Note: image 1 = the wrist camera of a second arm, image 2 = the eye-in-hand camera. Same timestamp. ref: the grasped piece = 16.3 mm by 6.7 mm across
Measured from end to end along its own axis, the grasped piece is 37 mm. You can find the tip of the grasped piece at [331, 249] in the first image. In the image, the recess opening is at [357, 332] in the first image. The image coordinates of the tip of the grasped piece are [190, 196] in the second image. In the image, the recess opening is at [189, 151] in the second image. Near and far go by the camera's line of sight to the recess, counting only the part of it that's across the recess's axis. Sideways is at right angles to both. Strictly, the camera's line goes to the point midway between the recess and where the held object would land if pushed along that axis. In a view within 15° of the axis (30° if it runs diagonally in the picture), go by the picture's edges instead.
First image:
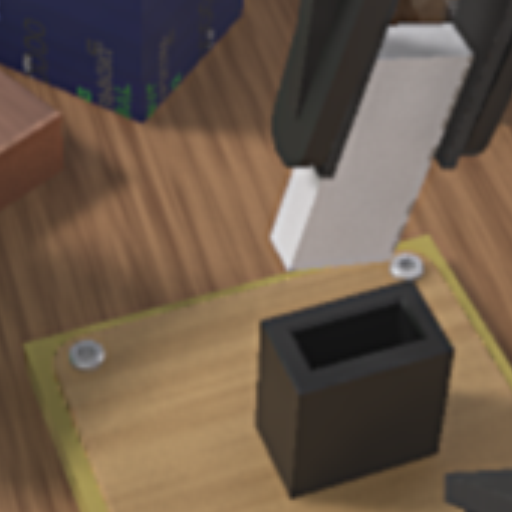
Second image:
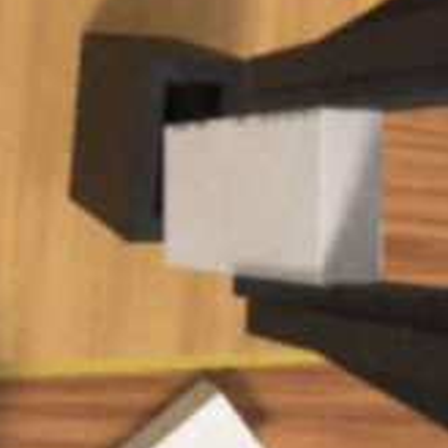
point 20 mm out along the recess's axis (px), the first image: [367, 237]
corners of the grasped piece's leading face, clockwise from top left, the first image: [270, 238], [372, 228], [391, 261], [288, 271]
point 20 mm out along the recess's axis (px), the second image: [258, 186]
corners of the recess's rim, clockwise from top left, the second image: [168, 84], [223, 86], [210, 216], [156, 216]
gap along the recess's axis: 13.2 mm
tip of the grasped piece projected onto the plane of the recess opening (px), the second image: [149, 172]
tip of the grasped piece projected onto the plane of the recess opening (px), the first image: [325, 311]

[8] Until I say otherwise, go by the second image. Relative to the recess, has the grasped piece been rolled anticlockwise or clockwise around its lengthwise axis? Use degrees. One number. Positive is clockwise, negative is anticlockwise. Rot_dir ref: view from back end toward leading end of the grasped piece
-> 0.0

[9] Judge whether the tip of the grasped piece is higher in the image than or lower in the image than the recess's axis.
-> lower

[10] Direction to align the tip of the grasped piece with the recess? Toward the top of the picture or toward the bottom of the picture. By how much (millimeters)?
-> up, 4.8 mm

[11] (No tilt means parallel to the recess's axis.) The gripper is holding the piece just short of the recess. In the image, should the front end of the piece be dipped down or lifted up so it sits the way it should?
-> up

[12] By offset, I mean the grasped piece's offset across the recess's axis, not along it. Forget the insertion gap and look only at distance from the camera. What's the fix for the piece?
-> Move it away from the camera.

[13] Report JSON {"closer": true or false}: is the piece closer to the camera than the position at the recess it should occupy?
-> {"closer": true}
